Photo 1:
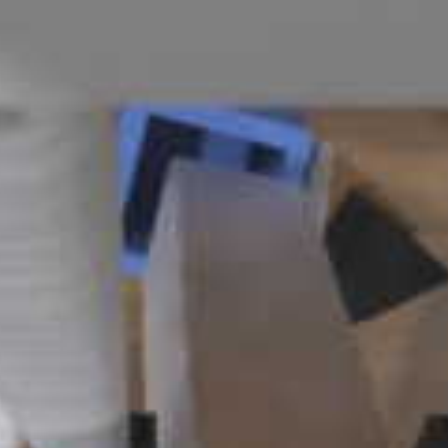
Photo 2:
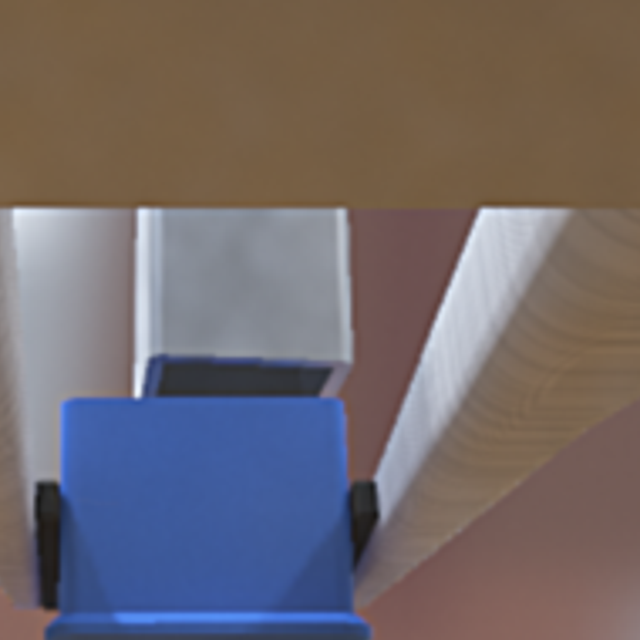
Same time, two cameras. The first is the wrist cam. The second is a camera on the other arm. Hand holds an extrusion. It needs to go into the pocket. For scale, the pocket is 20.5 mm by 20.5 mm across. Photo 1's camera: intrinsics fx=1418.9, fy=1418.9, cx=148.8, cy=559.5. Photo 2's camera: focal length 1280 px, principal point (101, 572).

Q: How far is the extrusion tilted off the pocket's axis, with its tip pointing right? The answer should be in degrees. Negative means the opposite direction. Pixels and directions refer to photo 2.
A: -1
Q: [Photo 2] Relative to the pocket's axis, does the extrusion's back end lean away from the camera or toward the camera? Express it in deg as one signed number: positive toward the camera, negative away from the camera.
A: 0
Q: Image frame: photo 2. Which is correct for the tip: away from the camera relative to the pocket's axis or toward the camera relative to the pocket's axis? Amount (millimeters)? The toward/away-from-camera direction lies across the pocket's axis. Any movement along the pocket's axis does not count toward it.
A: Toward, 2.6 mm
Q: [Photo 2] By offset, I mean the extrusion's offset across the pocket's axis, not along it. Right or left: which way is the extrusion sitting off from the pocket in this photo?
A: right
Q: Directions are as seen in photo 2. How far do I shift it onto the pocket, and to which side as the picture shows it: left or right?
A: 4.7 mm to the left
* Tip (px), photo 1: (223, 237)
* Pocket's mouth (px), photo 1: (199, 199)
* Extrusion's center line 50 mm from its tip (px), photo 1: (247, 384)
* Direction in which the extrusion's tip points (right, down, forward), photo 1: [-0.01, -0.53, 0.85]
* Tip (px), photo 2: (236, 397)
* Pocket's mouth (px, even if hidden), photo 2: (193, 446)
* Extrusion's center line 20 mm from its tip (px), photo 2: (235, 223)
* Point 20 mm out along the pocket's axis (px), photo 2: (189, 272)
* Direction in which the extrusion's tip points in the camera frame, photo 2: [-0.02, 0.97, -0.25]
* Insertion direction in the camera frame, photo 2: [0.00, 0.97, -0.24]
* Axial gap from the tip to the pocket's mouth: 4.3 mm
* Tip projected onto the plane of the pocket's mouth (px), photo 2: (238, 436)
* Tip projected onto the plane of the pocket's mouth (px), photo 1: (222, 227)
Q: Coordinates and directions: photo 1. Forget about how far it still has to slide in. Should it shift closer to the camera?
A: Yes
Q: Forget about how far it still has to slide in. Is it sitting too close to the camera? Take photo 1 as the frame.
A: No
